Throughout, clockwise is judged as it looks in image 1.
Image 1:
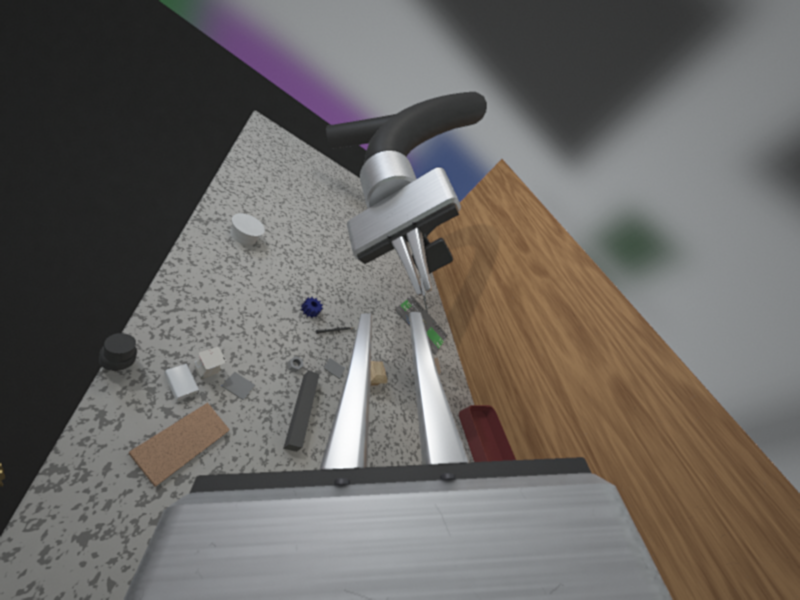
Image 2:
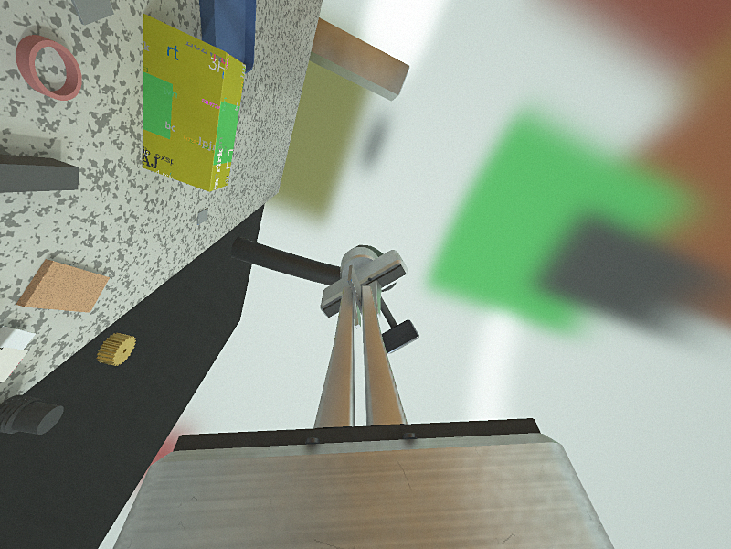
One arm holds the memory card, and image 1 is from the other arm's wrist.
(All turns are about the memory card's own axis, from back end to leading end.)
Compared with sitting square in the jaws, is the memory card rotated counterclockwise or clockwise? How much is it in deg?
clockwise, 18.8°
